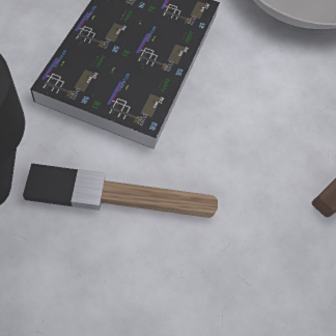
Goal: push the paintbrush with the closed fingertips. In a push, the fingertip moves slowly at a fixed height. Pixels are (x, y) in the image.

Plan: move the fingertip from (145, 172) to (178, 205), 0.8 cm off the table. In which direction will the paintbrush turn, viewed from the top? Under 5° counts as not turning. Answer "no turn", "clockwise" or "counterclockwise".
clockwise
